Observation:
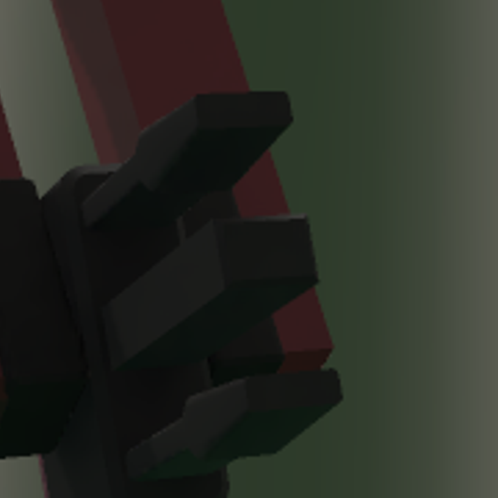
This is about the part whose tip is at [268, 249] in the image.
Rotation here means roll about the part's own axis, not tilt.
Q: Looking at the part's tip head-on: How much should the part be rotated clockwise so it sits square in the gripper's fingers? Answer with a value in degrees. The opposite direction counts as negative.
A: 0
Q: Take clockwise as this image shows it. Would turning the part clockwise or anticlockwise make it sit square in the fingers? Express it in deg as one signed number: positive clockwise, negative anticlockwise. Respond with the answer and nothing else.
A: 0
